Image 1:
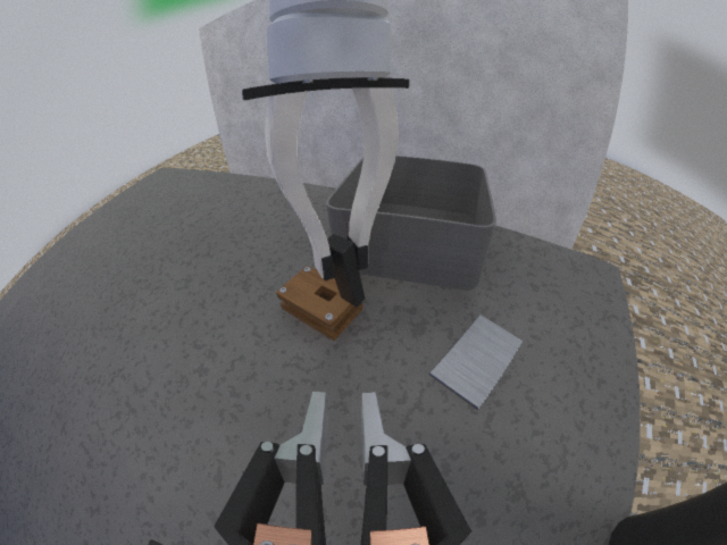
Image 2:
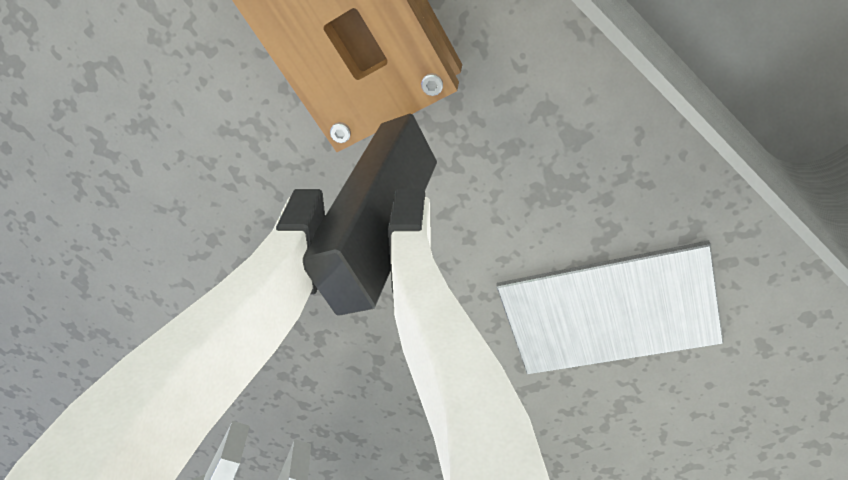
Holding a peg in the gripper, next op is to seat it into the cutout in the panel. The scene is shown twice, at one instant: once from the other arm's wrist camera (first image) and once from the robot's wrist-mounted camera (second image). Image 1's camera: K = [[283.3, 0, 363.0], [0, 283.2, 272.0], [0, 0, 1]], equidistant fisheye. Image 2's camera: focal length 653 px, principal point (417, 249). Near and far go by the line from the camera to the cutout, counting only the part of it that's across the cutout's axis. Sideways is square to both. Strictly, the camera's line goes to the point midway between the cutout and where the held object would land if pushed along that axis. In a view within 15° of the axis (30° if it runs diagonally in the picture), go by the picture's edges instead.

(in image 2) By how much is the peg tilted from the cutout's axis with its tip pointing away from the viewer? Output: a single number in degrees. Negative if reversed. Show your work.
If it were straight, the peg would be seen about 26° from end-on
It's seen about 34° from end-on
Its back end leans 34 - 26 = 8° away from the viewer, so its tip points toward the viewer
Answer: -8
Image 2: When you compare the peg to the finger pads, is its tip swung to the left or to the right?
Right
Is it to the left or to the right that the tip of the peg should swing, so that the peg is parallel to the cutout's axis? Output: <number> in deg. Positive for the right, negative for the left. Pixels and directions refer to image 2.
-4
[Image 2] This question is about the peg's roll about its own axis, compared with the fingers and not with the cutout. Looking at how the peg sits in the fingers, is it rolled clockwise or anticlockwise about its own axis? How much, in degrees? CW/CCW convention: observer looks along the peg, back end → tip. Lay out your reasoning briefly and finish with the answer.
Across its tip, its midline runs from (396, 119) to (421, 166)
Square in the fingers, that would run from (408, 117) to (410, 167)
So it's rolled about 25° anticlockwise
Answer: Anticlockwise, 25°
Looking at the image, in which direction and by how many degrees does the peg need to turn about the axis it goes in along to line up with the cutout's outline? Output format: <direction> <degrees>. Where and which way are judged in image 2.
counterclockwise 5
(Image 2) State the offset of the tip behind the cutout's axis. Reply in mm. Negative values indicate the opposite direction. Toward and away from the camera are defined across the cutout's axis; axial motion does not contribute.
+16.2
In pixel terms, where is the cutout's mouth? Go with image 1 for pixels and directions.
(325, 293)
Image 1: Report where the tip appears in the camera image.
(353, 298)
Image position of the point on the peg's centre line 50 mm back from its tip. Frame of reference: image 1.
(341, 257)
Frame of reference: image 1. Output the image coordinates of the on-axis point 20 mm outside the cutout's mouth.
(322, 277)
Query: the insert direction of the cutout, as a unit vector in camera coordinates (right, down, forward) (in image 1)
[0.05, 0.73, 0.68]
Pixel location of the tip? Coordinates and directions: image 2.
(409, 143)
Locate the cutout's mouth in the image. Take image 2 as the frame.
(355, 45)
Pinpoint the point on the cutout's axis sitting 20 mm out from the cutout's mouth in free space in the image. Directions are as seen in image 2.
(341, 67)
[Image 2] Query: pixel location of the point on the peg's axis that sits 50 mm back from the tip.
(357, 245)
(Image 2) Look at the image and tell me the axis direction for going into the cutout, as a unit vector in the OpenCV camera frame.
[0.12, -0.56, 0.82]
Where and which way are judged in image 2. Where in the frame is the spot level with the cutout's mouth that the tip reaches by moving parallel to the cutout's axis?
(413, 129)
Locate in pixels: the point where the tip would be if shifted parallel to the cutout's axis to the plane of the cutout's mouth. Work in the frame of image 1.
(354, 306)
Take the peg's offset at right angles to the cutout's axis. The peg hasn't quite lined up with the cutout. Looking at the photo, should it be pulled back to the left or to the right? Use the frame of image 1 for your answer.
It should be pulled back to the left.
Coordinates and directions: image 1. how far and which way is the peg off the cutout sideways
22.9 mm right
